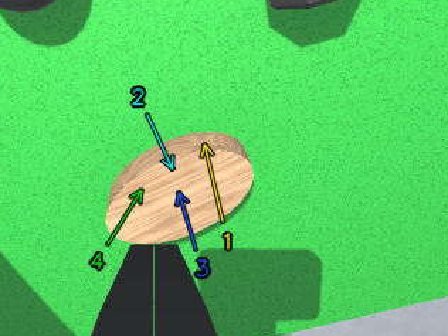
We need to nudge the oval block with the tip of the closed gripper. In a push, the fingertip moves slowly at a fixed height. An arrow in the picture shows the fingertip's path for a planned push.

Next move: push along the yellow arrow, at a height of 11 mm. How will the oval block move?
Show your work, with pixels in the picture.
The push goes from (222, 221) to (204, 144).
In the picture, it goes mostly up.
The center of mass is at (177, 188). Projected to the push's height, it's at (176, 184).
The push's line passes right of the center of mass.
Pushing up, right of the center of mass, turns it counterclockwise.
Answer: It slides, and turns counterclockwise by about 50° (seen from above).
